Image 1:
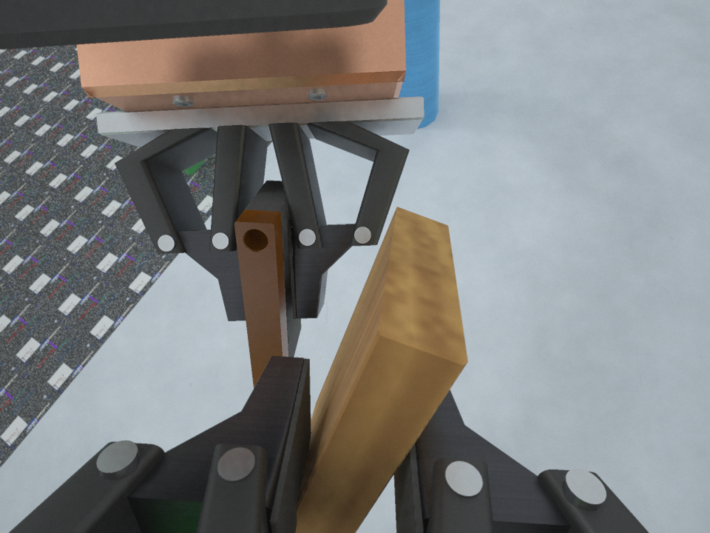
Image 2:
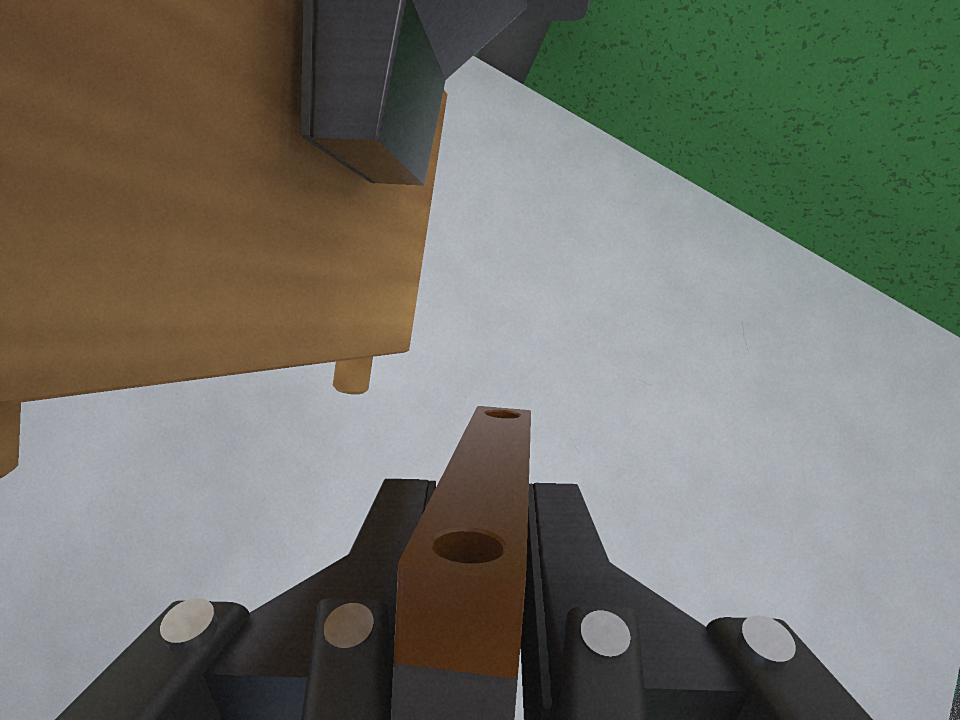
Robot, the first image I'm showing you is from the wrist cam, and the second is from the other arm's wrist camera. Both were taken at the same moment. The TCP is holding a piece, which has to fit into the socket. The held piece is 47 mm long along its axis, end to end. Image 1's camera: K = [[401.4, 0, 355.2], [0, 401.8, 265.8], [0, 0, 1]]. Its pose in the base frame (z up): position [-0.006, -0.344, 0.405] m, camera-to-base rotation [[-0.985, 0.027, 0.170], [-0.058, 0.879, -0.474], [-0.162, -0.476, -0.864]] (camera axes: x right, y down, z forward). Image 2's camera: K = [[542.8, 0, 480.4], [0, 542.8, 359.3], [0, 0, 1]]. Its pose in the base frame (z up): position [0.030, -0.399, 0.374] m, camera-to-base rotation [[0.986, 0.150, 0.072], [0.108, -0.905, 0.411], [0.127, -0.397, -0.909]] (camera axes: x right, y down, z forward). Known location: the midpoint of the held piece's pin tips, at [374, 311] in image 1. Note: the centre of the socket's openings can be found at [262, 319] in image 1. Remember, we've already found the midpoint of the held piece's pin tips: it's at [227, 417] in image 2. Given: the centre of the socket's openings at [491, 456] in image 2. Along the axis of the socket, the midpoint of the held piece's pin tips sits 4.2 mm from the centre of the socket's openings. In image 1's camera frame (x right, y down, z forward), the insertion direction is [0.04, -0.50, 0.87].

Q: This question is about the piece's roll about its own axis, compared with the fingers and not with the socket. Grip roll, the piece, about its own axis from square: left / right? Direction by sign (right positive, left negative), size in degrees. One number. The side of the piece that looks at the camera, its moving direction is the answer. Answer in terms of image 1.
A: +16
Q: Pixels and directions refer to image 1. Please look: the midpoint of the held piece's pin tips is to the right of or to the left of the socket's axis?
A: Right
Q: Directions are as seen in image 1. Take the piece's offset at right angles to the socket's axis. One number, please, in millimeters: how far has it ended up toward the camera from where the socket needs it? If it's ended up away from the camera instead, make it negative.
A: +12.9 mm
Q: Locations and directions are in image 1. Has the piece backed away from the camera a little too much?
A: No
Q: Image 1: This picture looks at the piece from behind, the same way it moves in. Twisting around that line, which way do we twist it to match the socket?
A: Counterclockwise.
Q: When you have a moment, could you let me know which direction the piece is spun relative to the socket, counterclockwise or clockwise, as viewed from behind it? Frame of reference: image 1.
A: Clockwise
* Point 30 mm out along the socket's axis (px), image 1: [228, 407]
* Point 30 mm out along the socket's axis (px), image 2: [508, 209]
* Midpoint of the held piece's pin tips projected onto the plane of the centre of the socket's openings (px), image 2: [227, 453]
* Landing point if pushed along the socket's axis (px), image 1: [374, 301]
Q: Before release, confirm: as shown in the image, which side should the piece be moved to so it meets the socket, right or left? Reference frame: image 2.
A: Right
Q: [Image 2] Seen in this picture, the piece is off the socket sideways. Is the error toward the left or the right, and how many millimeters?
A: Toward the left, 30.9 mm
